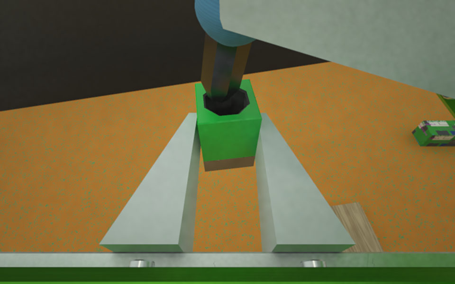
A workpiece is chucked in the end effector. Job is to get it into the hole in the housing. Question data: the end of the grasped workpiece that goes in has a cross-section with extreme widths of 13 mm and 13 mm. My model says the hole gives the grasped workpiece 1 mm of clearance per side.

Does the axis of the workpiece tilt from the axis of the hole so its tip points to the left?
Yes
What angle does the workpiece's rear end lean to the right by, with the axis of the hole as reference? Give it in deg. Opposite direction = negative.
10
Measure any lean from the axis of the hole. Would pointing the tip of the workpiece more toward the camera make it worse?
Yes
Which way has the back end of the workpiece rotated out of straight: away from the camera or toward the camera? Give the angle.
Away from the camera, 3°
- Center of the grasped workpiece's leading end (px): [218, 95]
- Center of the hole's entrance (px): [226, 99]
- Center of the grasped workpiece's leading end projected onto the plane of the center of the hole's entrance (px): [218, 97]
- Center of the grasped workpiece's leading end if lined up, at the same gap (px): [226, 97]
